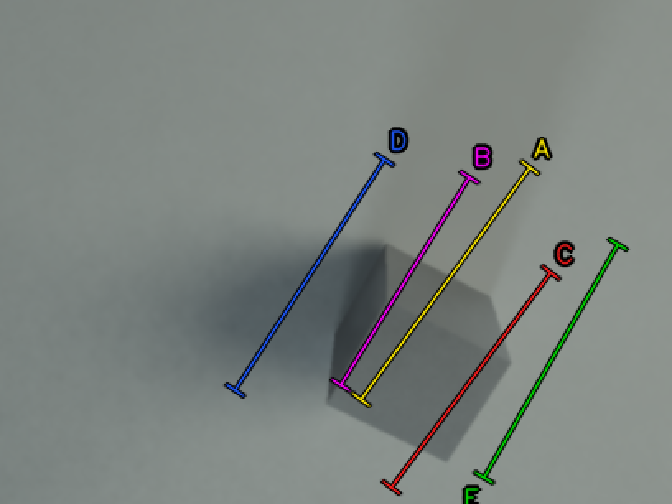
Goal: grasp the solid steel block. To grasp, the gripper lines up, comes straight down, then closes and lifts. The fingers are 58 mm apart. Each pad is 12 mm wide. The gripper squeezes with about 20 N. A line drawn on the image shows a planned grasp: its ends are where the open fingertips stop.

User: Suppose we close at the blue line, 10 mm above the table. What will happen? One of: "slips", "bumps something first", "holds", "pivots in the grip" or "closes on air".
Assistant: closes on air
